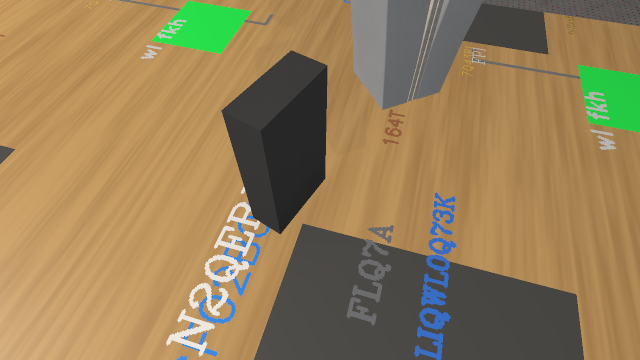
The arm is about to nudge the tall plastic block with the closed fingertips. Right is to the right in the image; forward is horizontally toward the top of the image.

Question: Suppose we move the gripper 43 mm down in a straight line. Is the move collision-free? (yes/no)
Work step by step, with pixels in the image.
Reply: Path of the gripper's tip: (395, 81) to (378, 161)
Height above the table: 113 mm to 70 mm
Nothing is in the way.
Answer: yes
